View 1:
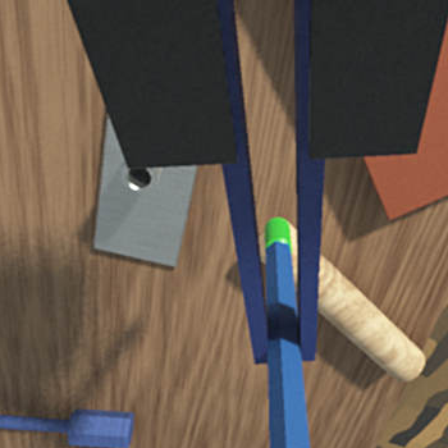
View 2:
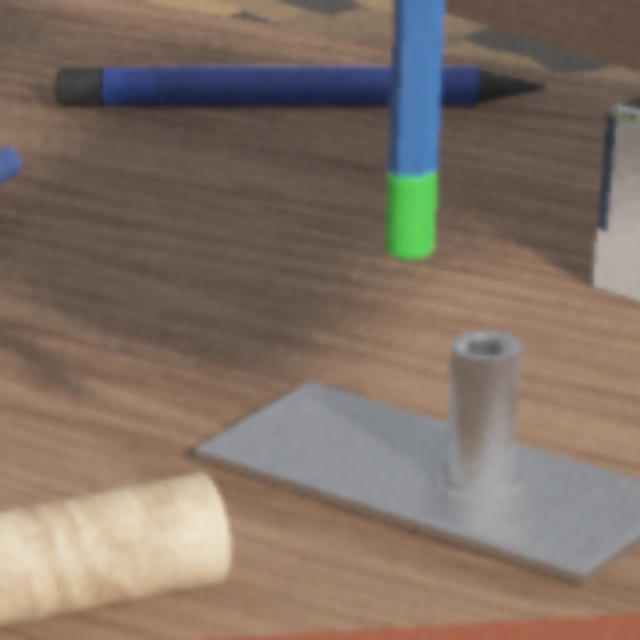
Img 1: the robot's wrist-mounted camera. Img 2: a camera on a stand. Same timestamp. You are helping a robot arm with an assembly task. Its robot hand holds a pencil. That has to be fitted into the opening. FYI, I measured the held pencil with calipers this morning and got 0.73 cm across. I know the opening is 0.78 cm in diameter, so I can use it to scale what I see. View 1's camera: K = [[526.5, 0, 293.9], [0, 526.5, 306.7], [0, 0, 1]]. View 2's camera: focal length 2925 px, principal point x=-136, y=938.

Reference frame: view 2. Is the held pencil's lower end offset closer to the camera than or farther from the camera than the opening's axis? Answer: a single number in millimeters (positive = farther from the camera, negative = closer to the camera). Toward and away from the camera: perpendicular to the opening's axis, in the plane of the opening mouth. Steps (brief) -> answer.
View 2: leading end at x=408, y=253, opening at x=486, y=344
View 1: leading end at x=277, y=227, opening at x=139, y=177
Let g be the gap along the axis, d the offset away from view 2's camera, and s the offset to the right in view 2
s ≈ -13.2 mm
In view 2 it looks 13.6 mm out along the axis: 0.91 g + 0.41 d + 0.01 s = 13.6
In view 1 it looks 39.2 mm across the axis (right is positive): -0.69 d - 0.72 s = 39.2
Solving: g = 34.5 mm, d = -43.0 mm
Final answer: -43.0
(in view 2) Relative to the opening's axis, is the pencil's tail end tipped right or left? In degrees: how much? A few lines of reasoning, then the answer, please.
Leading end at x=408, y=253
30 mm back along its center line: x=416, y=61
If it were straight, that would be at x=416, y=61
The difference has a component of 0.0 px right
At about 6.86 px/mm, that's 0.0 / 6.86 = 0.0 mm
Its tail end leans asin(0.0 / 30) = 0° that way
Final answer: 0°
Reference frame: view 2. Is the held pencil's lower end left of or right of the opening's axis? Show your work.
Leading end at x=408, y=253, opening at x=486, y=344
Gap along the axis ≈ 33.9 mm
Pushed straight in, it lands at x=400, y=454
Its miss has a component of 80.7 px left
Scale that way ≈ 6.13 px/mm
Offset = 80.7 / 6.13 = 13.2 mm
Final answer: Left
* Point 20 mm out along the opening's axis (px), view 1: x=127, y=204
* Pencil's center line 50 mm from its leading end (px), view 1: x=283, y=342
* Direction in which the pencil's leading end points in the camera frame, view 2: [0.07, 0.82, 0.57]
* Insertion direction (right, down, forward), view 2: [0.07, 0.82, 0.57]
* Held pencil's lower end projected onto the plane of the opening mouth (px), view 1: x=274, y=179
